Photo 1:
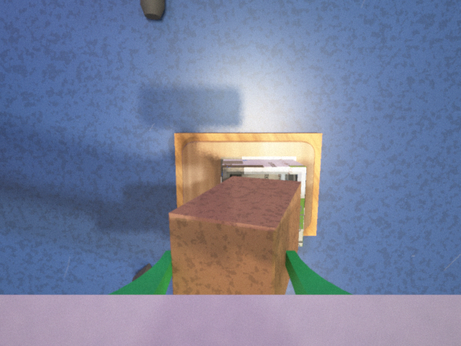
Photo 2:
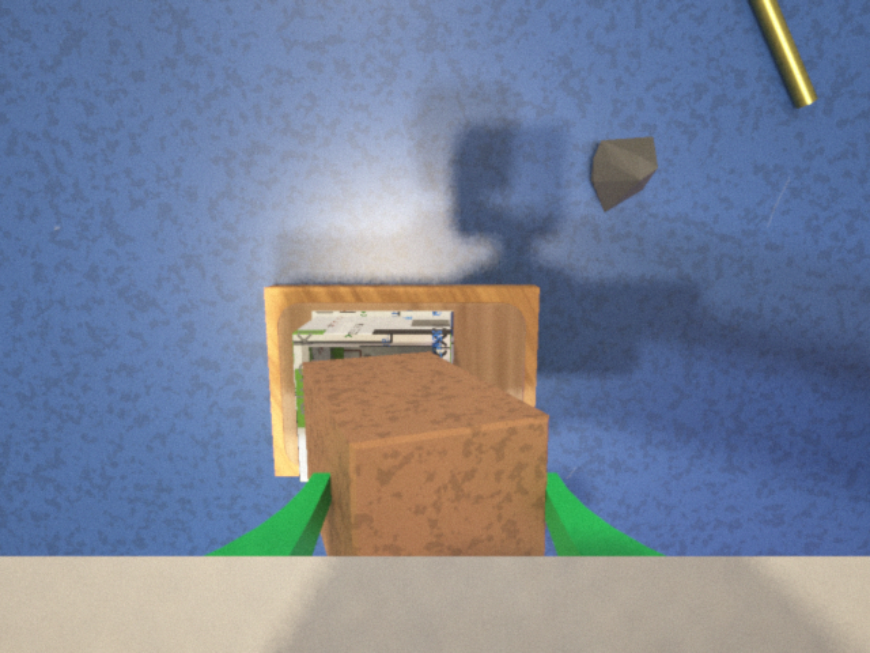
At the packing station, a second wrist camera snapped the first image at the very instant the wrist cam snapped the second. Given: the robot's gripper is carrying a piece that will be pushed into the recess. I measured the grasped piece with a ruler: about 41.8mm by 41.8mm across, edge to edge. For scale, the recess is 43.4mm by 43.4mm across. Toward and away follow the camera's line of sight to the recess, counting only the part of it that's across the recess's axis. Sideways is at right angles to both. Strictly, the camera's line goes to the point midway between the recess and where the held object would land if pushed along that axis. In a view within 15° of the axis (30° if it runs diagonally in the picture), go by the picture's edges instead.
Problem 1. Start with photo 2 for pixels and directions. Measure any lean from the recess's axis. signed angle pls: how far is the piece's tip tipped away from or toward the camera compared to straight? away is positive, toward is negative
+9°
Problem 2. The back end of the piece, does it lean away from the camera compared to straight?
No
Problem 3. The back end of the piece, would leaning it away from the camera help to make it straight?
Yes
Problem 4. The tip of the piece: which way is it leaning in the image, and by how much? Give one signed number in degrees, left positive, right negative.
19°
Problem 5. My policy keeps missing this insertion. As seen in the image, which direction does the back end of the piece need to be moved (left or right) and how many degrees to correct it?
Left, 19 degrees
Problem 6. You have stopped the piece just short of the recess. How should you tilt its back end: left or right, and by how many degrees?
Left, 19°
